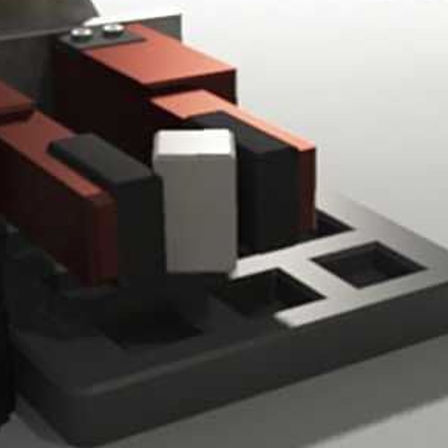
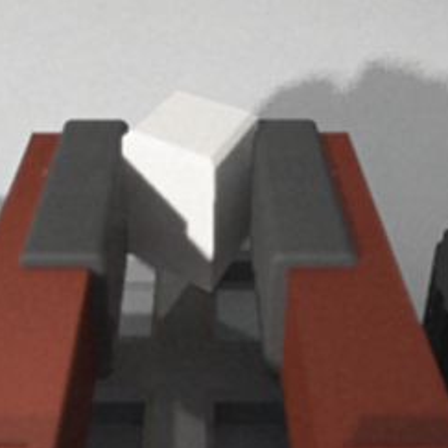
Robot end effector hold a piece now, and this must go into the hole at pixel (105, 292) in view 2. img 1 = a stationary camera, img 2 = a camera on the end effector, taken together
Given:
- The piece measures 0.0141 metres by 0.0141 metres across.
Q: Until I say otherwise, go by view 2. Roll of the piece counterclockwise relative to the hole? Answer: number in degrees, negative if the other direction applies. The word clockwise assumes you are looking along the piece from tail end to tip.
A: -30
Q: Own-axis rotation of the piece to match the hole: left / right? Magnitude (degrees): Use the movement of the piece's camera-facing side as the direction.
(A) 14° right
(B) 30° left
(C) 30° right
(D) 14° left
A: C
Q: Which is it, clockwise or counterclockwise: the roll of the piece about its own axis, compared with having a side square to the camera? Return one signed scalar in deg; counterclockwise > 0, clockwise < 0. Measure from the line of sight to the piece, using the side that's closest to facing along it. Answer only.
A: -30
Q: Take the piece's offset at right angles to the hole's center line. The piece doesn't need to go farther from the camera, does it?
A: Yes, it does.
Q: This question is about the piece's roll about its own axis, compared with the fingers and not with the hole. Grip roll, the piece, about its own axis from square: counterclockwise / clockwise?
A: clockwise
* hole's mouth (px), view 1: (264, 292)
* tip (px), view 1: (197, 258)
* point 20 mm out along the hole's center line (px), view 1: (263, 195)
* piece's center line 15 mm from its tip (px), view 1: (195, 182)
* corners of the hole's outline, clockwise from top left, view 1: (209, 287), (276, 269), (319, 297), (251, 317)
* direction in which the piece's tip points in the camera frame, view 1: [-0.02, 0.91, 0.42]
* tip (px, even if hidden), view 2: (192, 245)
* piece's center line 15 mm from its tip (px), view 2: (192, 165)
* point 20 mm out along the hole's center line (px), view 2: (98, 192)
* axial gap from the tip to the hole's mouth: 10.4 mm
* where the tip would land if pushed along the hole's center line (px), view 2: (192, 295)
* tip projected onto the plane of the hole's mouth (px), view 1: (199, 309)
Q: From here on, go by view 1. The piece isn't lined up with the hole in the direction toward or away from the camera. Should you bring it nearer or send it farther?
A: Farther
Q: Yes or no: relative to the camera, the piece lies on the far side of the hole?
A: No
